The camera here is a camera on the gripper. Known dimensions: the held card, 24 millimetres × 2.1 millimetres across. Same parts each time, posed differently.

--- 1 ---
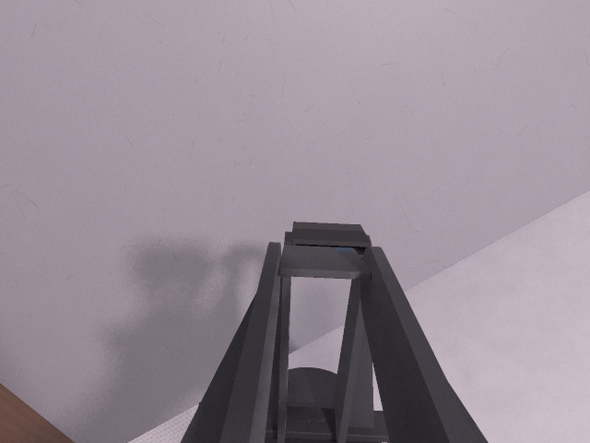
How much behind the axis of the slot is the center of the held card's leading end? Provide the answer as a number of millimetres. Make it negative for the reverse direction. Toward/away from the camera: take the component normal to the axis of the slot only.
-2
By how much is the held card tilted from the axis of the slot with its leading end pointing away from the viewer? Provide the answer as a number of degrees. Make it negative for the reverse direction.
8.5
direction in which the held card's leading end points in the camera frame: [0.02, -0.12, 0.99]

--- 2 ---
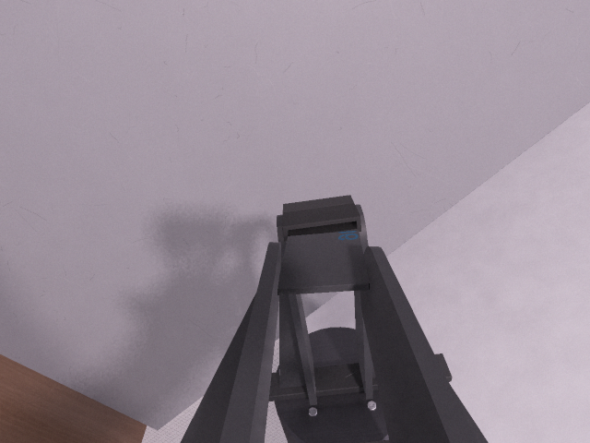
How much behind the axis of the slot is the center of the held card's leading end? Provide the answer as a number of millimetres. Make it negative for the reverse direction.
0
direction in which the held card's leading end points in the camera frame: [0.08, -0.40, 0.91]

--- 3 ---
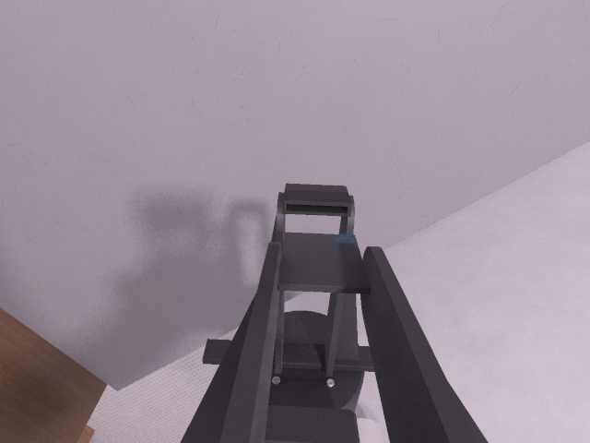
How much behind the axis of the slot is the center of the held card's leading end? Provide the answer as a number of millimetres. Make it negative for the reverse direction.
0
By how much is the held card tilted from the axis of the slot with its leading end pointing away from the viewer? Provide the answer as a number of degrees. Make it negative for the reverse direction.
0.0
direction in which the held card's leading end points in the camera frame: [0.03, -0.39, 0.92]

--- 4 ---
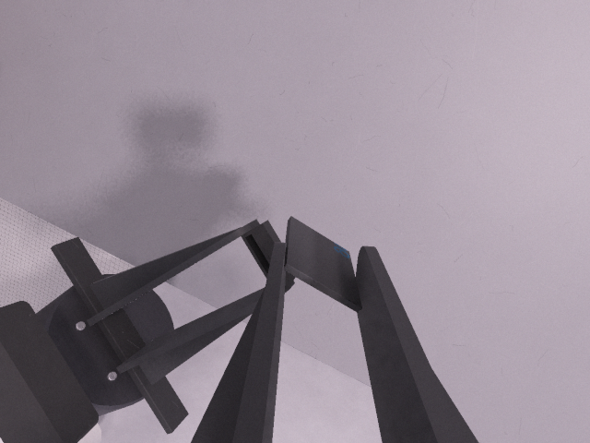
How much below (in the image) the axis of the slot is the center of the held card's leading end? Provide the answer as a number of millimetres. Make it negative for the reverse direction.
-15
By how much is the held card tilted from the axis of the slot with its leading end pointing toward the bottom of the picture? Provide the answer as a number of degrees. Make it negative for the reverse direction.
-13.9
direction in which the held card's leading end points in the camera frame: [0.03, -0.39, 0.92]

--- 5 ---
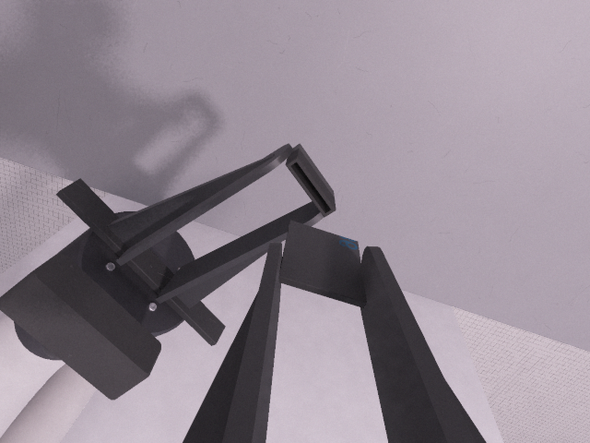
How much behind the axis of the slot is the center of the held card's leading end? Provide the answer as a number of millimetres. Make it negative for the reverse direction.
6
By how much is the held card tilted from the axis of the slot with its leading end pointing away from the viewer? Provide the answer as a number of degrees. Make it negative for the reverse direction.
-2.0
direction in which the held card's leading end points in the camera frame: [0.08, -0.46, 0.89]

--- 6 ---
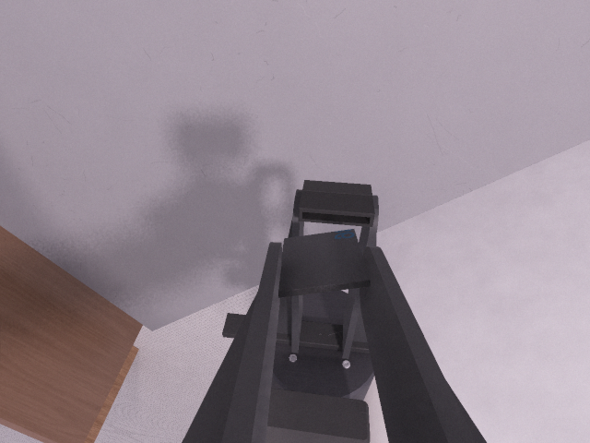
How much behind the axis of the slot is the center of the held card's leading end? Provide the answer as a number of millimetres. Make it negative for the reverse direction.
0
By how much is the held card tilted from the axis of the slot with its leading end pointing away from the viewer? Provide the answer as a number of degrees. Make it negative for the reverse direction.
9.9
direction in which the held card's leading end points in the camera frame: [0.03, -0.39, 0.92]

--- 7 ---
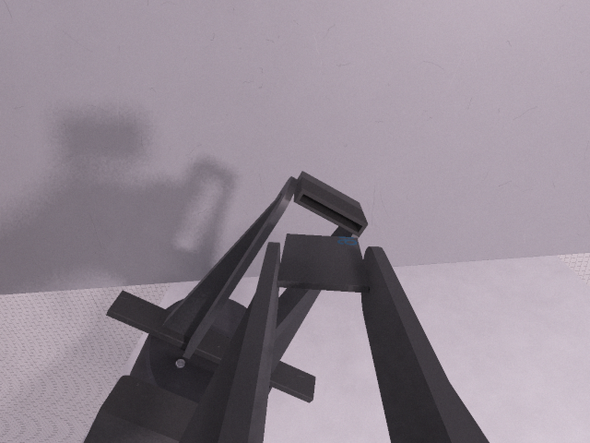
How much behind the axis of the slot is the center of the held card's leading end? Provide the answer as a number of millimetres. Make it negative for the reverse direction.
5
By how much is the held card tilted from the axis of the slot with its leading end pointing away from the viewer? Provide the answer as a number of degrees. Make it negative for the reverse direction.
2.8
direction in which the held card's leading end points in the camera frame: [0.06, -0.35, 0.93]

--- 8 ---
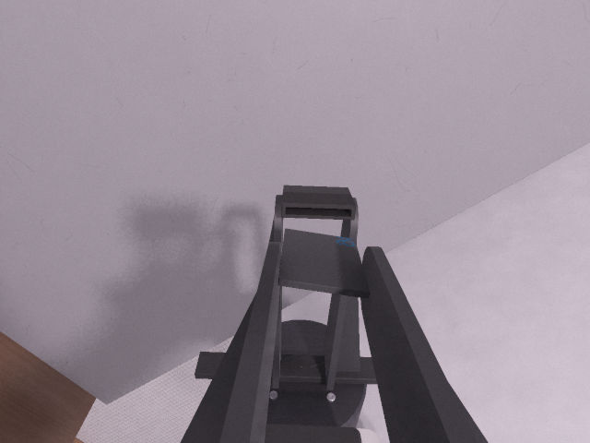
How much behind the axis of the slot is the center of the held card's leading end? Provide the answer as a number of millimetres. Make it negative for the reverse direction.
3
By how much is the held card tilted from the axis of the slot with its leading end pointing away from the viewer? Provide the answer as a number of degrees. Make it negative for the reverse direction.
-0.7
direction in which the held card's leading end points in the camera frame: [0.03, -0.39, 0.92]
